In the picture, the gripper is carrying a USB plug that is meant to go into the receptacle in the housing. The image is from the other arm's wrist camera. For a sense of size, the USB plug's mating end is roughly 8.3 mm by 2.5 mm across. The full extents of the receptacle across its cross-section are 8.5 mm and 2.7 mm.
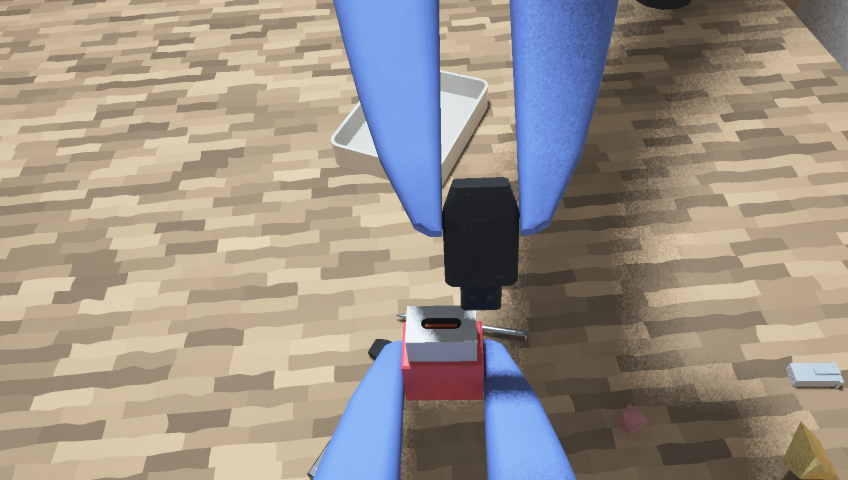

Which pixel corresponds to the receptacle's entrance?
(441, 323)
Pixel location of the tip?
(481, 307)
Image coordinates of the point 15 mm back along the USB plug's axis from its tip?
(480, 244)
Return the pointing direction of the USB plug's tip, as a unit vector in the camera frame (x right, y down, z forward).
[0.05, 0.86, 0.51]
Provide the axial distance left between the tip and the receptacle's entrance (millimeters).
5.3
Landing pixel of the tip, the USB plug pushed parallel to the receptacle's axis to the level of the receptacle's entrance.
(480, 321)
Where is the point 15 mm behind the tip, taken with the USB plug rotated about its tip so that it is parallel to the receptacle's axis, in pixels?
(482, 261)
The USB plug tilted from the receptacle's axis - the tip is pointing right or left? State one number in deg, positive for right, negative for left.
1
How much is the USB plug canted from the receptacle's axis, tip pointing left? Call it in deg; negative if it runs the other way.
-1
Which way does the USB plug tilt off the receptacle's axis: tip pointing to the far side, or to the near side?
Near side
